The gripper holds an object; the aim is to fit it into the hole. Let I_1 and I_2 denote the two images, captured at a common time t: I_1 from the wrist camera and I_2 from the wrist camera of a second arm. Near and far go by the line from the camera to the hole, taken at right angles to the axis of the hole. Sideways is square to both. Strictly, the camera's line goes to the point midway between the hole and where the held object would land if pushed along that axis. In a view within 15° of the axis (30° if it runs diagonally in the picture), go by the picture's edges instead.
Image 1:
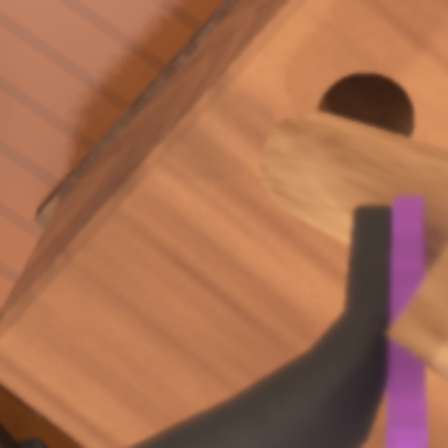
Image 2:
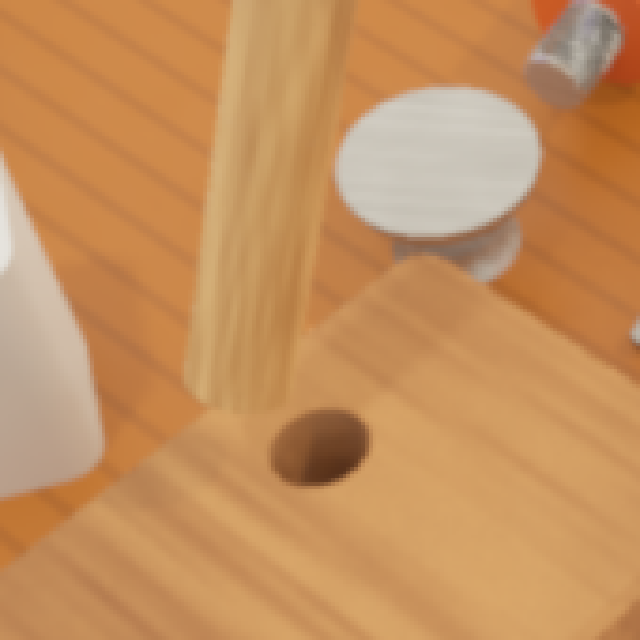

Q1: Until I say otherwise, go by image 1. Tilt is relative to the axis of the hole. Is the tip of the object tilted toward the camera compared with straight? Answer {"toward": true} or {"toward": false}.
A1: {"toward": false}

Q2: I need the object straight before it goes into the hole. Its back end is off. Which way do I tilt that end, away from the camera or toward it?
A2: Away from the camera.

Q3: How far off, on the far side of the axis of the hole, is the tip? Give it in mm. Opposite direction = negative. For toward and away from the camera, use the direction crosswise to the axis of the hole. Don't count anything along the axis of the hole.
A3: 1.3

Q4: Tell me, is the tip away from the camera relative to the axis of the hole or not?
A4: yes

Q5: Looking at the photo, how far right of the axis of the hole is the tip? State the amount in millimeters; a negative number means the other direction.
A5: -5.5

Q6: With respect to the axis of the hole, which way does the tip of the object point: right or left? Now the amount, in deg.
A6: 18 degrees left

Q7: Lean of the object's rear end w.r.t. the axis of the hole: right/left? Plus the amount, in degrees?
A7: 18 degrees right
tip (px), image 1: [310, 163]
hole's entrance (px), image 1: [365, 119]
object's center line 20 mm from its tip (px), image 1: [370, 188]
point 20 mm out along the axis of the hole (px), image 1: [360, 189]
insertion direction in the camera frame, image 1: [0.00, -0.22, 0.98]
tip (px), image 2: [238, 382]
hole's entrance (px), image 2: [320, 447]
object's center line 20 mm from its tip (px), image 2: [262, 220]
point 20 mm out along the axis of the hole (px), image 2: [269, 321]
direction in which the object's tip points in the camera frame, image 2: [-0.27, 0.74, 0.62]
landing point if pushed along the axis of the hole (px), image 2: [269, 454]
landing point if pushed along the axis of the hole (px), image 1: [317, 123]
